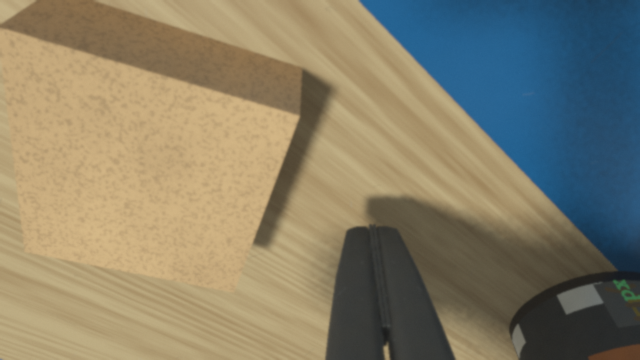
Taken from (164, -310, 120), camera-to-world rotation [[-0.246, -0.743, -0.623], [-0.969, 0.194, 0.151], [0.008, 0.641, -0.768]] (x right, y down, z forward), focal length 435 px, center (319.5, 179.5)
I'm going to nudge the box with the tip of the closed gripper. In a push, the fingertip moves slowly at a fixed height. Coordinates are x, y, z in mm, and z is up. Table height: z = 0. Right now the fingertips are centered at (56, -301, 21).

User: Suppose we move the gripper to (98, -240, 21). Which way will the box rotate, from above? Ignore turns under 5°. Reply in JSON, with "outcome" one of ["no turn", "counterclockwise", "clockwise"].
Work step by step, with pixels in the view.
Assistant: The push goes from (370, 235) to (141, 176).
In the view, it goes mostly left.
The center of mass is at (158, 163). Projected to the push's height, it's at (151, 177).
The push's line passes through the center of mass.
Pushing left, through the center of mass, slides it with almost no turn.
Answer: {"outcome": "no turn"}
